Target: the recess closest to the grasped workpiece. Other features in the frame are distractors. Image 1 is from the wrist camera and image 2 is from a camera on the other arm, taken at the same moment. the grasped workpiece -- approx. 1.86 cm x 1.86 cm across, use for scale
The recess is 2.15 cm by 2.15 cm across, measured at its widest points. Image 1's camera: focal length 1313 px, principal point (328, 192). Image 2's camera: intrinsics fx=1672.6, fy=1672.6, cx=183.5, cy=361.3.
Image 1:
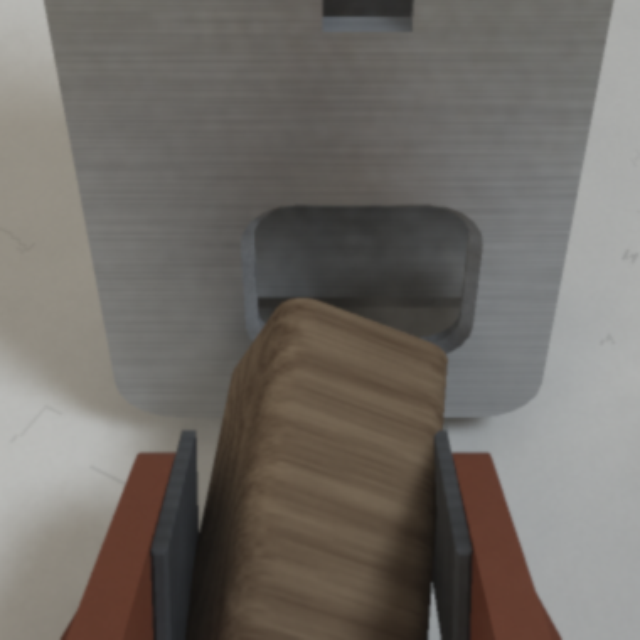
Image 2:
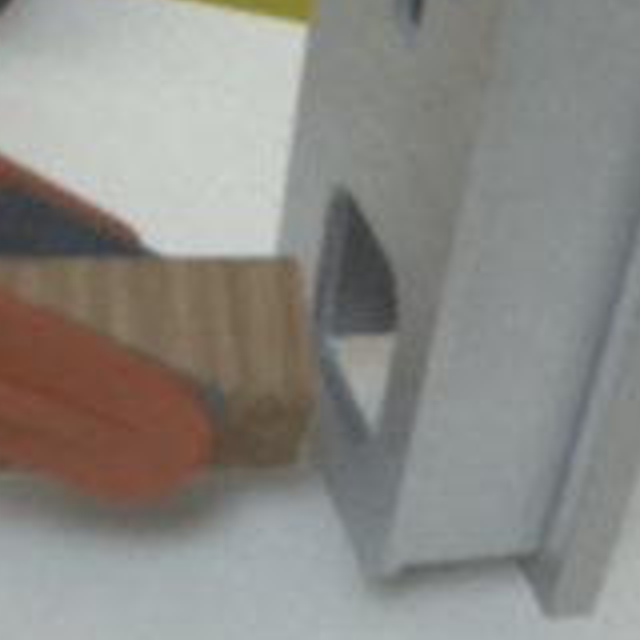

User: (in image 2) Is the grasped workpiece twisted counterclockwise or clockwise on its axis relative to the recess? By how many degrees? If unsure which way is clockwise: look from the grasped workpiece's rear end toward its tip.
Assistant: Clockwise, 23.9°
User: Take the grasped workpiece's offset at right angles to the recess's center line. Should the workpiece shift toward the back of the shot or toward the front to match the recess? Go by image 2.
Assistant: Toward the front
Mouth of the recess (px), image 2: (350, 317)
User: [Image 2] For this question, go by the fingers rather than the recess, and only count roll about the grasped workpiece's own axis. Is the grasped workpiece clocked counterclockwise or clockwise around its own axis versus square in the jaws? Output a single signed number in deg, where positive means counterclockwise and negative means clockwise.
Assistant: -23.8
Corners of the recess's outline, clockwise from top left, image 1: (250, 213), (474, 213), (458, 353), (259, 353)
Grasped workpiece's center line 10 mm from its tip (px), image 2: (203, 363)
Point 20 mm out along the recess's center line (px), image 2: (167, 327)
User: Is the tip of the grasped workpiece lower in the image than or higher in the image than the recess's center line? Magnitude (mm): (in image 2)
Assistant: Lower, 4.5 mm
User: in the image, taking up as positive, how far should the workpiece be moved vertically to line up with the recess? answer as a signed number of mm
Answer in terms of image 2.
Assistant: +4.5 mm
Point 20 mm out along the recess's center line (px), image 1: (364, 452)
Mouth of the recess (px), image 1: (360, 287)
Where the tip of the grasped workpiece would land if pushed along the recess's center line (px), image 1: (337, 333)
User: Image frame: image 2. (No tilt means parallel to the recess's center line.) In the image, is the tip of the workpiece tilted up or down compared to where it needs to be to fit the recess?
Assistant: down
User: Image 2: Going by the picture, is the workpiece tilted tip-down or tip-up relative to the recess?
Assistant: tip-down
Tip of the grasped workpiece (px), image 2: (294, 362)
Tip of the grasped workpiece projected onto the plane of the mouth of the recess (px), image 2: (334, 360)
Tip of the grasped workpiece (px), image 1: (337, 367)
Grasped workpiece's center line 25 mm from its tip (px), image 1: (306, 591)
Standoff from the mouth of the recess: 4.5 mm
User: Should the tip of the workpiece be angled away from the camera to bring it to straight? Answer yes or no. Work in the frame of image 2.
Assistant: yes
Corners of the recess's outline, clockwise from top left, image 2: (336, 178), (399, 290), (365, 459), (309, 340)
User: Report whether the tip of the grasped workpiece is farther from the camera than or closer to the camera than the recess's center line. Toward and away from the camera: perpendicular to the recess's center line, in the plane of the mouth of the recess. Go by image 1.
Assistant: Farther
